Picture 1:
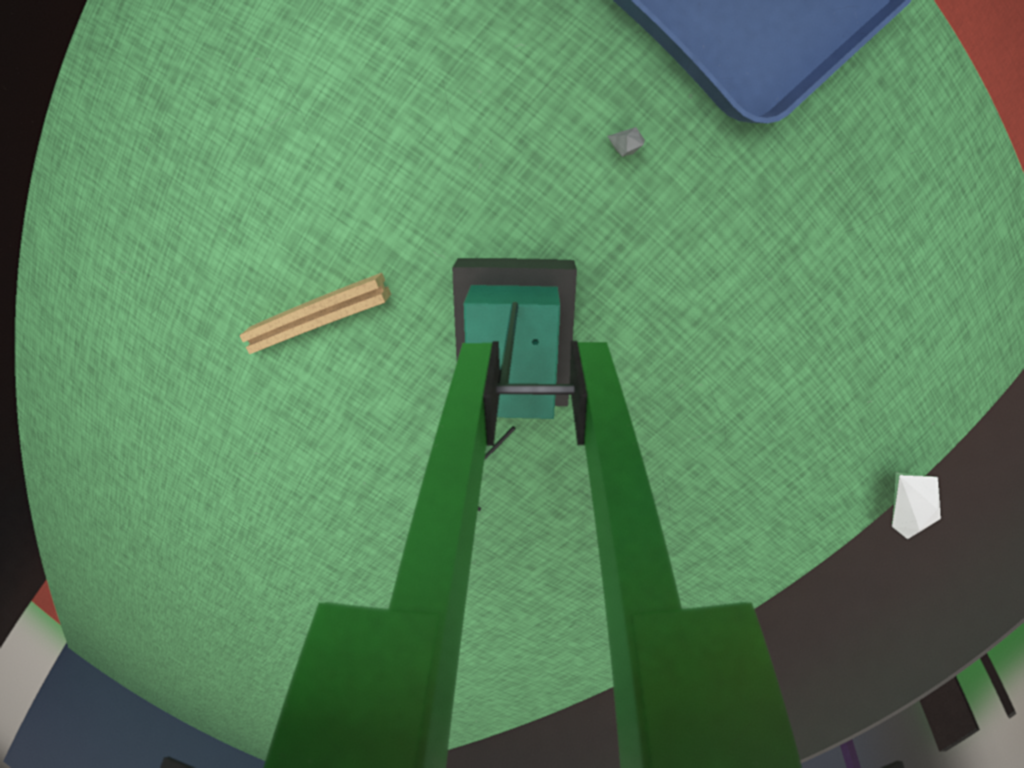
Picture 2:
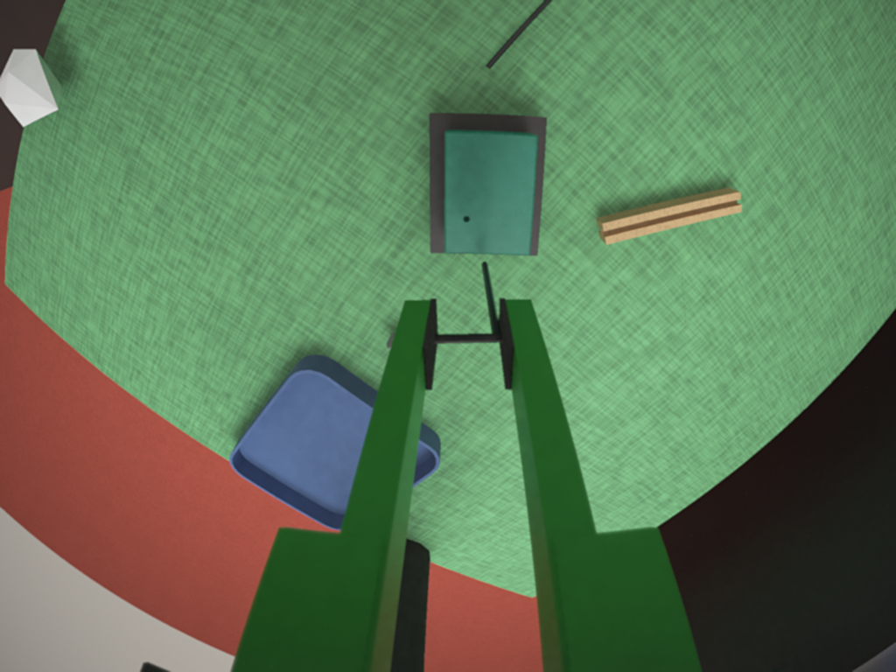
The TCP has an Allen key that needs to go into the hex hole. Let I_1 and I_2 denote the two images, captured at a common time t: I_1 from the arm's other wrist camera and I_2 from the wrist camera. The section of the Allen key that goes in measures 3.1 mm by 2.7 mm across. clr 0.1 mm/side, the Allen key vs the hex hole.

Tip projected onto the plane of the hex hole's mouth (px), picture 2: (483, 259)
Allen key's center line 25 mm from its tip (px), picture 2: (488, 285)
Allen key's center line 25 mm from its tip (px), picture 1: (511, 328)
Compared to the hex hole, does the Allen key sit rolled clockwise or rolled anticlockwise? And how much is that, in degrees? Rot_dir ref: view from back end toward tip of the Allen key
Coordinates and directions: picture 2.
Hard to tell from this view: somewhere between 9° clockwise and 28° anticlockwise. I'd look again from closer, or from another side.
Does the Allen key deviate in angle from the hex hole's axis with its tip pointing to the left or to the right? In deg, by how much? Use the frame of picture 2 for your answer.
1° left
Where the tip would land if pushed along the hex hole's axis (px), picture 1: (515, 299)
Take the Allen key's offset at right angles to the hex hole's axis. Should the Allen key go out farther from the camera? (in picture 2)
No
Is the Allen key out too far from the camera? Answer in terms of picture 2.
Yes
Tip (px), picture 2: (484, 264)
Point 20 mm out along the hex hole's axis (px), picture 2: (466, 230)
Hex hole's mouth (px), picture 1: (535, 342)
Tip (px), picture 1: (515, 304)
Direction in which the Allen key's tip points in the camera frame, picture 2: [0.02, -0.50, 0.87]
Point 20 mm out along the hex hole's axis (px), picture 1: (535, 363)
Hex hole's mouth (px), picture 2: (466, 219)
